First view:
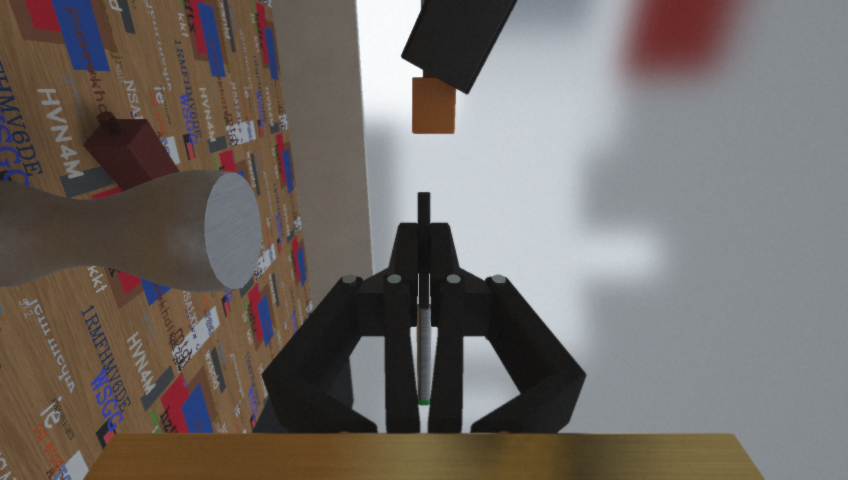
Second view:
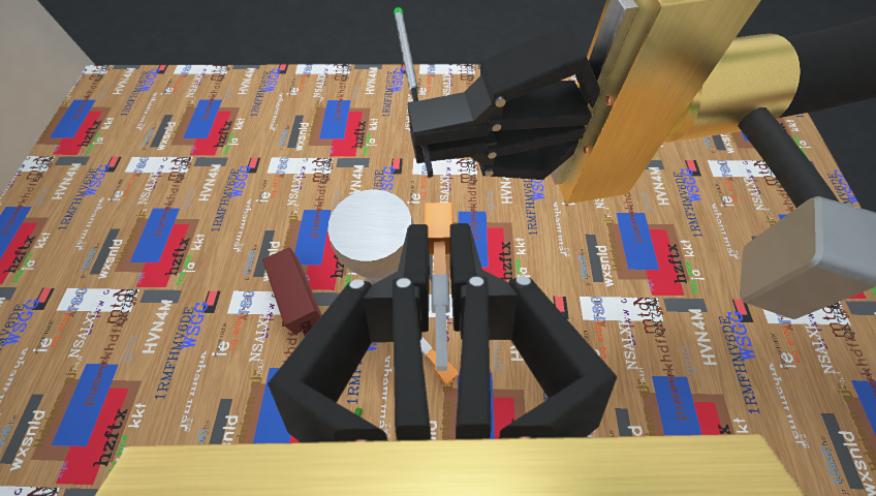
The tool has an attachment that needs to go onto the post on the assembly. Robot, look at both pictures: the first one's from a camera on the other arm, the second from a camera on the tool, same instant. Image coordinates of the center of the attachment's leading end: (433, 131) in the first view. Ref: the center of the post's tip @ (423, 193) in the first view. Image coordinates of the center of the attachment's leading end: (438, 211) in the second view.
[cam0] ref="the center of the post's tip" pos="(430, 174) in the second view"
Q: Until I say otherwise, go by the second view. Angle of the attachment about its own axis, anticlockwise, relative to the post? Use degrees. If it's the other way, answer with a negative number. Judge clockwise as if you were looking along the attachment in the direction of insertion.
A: 0
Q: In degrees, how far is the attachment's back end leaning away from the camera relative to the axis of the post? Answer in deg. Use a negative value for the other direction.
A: -1
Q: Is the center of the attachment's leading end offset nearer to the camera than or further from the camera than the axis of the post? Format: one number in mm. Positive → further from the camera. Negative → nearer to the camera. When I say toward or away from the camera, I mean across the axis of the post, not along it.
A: -3.2
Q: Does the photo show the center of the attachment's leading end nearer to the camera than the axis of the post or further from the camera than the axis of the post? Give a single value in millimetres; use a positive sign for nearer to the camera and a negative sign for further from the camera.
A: 3.2
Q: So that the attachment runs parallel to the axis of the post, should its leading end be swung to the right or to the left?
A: Left
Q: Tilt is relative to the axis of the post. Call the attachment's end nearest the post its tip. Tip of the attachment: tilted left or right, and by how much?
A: Right by 8°
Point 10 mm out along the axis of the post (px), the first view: (423, 169)
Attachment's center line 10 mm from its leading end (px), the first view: (433, 101)
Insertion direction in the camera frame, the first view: [0.00, 0.84, 0.54]
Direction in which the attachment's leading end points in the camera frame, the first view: [-0.01, 0.91, 0.41]
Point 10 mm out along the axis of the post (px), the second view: (433, 190)
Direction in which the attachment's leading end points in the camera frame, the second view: [-0.02, -0.88, 0.48]
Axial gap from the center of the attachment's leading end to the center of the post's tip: 24.1 mm
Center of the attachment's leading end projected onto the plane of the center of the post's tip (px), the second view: (430, 169)
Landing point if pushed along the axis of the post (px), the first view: (432, 193)
